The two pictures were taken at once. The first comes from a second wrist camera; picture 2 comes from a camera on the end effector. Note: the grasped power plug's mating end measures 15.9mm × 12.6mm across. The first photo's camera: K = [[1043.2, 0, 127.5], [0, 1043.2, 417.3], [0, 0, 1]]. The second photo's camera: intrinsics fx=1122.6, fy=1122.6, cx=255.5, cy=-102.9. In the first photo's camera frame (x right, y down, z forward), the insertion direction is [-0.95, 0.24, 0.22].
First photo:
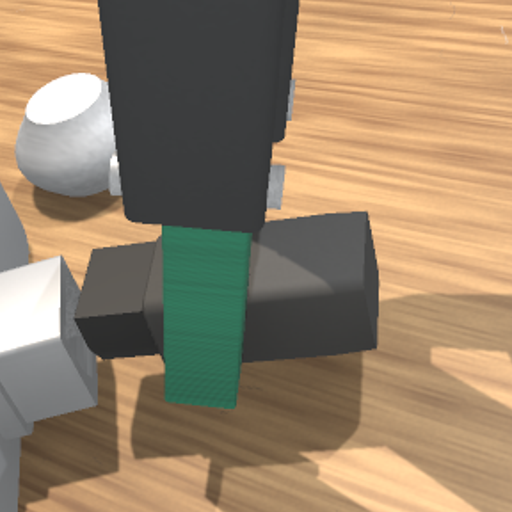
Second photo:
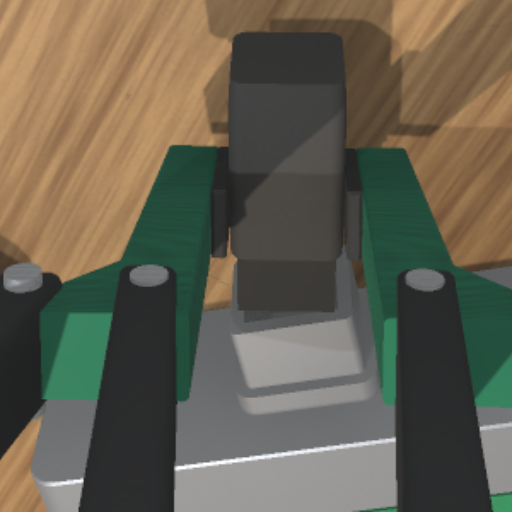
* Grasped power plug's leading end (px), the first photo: [95, 309]
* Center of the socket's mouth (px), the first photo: [79, 329]
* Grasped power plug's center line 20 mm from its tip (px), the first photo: [211, 297]
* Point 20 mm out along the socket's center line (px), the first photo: [192, 299]
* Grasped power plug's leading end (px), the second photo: [286, 284]
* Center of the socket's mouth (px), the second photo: [290, 288]
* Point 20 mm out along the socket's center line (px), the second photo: [266, 198]
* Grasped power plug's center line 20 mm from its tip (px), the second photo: [286, 189]
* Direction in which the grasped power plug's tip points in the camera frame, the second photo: [0.01, 0.91, 0.41]
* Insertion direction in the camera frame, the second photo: [0.22, 0.89, 0.41]
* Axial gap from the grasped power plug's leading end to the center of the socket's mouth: 4 mm
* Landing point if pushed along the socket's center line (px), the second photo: [291, 303]
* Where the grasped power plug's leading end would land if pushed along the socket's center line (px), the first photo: [71, 316]
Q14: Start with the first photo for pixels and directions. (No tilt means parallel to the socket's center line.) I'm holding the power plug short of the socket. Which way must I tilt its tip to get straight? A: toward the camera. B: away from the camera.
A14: A
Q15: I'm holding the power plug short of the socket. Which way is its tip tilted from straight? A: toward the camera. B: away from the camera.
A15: B
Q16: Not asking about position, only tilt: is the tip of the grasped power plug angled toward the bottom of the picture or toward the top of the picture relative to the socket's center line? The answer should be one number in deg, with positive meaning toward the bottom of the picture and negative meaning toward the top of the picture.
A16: -8.7
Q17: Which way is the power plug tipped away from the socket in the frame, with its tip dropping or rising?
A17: rising
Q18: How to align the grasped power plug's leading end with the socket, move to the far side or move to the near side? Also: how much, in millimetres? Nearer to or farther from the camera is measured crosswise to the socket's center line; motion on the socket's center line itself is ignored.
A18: 2 mm to the far side
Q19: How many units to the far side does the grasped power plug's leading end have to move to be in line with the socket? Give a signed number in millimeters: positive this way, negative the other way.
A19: 2
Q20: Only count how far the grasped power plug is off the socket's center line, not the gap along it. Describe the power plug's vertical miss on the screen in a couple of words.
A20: Too far up
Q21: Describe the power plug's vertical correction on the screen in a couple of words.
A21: Move it down
